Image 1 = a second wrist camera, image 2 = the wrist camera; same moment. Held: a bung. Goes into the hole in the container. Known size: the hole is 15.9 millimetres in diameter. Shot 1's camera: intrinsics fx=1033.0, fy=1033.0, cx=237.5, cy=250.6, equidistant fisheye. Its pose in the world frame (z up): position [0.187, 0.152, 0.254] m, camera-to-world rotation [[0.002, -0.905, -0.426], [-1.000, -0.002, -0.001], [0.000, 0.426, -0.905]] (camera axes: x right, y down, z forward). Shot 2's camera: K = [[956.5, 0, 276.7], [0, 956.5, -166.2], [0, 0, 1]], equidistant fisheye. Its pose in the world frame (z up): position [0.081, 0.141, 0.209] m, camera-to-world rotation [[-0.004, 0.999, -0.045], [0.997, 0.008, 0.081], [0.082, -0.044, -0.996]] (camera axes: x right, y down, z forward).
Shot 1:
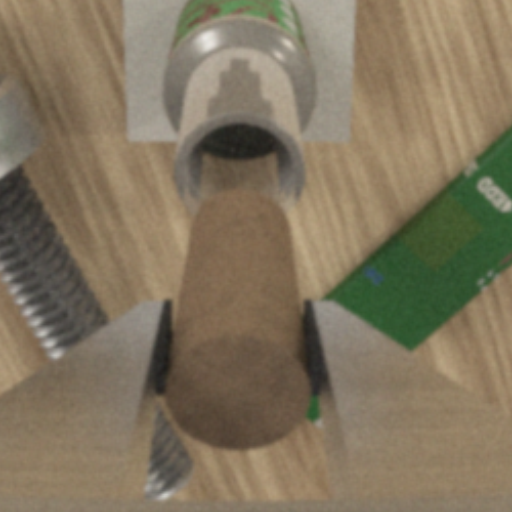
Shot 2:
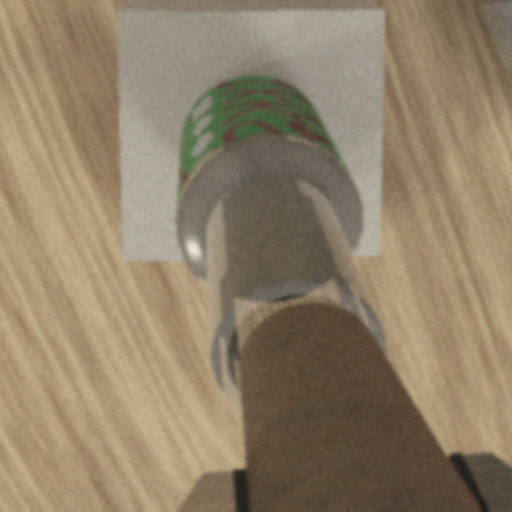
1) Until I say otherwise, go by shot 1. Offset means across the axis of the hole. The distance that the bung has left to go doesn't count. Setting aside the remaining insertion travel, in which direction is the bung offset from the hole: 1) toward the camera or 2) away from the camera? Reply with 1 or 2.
2

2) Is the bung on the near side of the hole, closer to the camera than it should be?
No

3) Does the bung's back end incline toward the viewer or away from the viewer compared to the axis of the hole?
Away

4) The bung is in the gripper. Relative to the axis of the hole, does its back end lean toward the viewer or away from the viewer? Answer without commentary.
Away
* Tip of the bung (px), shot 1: [240, 233]
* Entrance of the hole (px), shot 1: [239, 174]
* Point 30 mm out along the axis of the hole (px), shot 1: [240, 265]
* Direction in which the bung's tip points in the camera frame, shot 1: [0.01, -0.49, 0.87]
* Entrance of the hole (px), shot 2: [299, 357]
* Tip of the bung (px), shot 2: [309, 365]
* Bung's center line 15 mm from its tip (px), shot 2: [332, 436]
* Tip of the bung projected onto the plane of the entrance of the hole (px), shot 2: [298, 320]
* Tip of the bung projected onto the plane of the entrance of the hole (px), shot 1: [240, 204]

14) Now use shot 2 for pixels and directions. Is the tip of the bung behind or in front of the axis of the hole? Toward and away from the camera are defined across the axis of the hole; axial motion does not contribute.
In front

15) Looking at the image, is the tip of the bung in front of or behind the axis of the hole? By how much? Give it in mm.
In front, 4.6 mm
